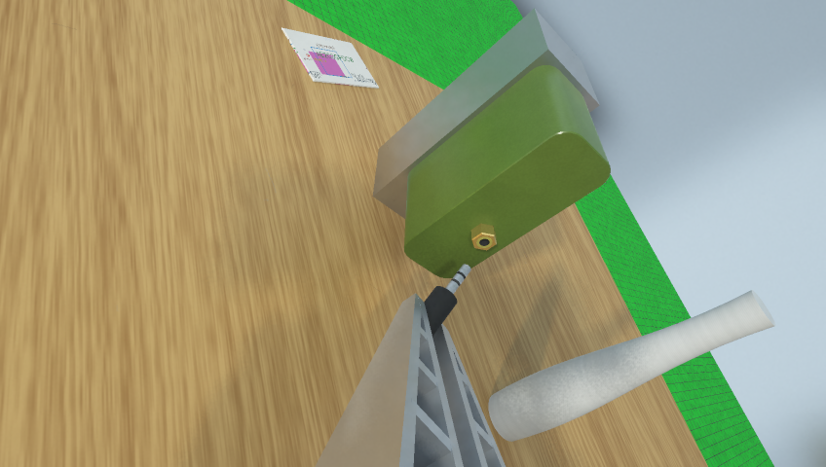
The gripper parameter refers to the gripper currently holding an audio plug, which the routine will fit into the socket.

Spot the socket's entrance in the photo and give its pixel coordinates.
(484, 242)

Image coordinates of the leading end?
(467, 266)

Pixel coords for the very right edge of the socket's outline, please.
(489, 242)

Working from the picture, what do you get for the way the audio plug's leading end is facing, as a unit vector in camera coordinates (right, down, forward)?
[0.57, -0.66, 0.49]

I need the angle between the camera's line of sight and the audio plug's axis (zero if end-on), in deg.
60.1

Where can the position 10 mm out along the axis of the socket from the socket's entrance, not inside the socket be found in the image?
(486, 262)

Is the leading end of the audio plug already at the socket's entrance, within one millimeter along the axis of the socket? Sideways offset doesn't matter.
no

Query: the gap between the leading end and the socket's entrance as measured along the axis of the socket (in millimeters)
12.7

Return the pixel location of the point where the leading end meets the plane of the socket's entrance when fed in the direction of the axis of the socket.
(465, 241)

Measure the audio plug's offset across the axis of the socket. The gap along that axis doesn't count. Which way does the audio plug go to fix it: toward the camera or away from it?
Away from the camera, 1.5 mm.

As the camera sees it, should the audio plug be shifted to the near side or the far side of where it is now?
the far side

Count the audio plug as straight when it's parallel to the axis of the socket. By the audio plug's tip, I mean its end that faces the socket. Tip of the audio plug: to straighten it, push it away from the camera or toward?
Away

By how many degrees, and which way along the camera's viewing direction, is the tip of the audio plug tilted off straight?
3.8° toward the camera

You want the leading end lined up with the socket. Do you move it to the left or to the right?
right

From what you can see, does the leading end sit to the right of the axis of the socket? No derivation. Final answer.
no

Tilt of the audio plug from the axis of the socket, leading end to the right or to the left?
right

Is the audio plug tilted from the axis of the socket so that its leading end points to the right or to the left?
right
